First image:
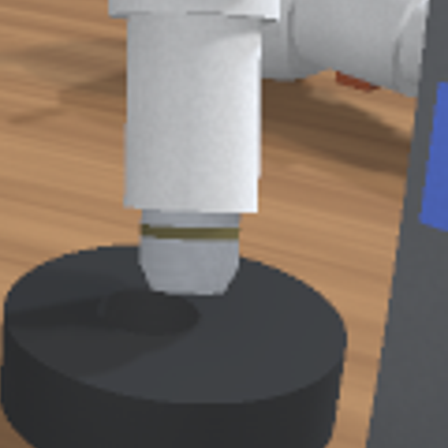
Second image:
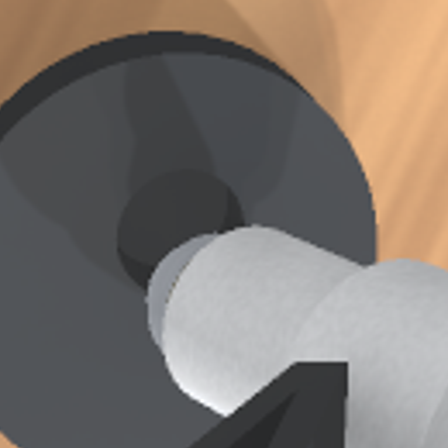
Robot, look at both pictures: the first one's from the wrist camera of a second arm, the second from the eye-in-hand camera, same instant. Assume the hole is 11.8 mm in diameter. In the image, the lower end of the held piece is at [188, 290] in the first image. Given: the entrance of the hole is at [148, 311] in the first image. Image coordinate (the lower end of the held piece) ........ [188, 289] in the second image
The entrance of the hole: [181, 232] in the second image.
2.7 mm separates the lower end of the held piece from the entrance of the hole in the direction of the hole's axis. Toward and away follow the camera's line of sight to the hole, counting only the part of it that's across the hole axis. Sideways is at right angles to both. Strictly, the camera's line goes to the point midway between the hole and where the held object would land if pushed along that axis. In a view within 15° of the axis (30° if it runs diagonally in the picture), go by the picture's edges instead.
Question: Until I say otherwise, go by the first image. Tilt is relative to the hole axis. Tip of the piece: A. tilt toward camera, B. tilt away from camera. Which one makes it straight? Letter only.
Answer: B
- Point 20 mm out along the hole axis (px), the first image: [161, 149]
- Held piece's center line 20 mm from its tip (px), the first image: [192, 114]
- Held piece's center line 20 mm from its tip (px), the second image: [307, 347]
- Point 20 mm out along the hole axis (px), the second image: [215, 301]
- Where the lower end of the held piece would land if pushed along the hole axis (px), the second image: [184, 280]
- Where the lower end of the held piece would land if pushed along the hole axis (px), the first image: [186, 311]
